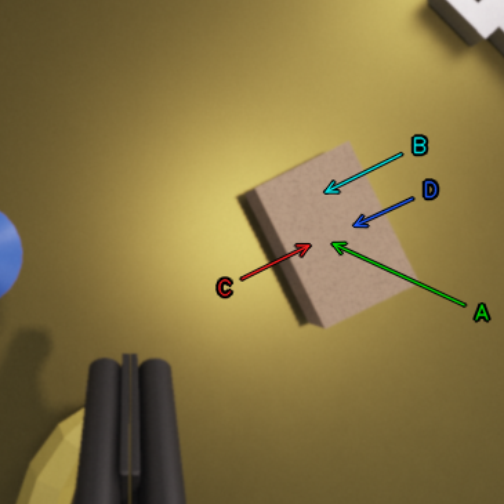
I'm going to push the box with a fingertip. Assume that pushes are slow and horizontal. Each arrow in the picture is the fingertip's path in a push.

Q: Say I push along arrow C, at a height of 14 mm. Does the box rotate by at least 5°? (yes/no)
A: no
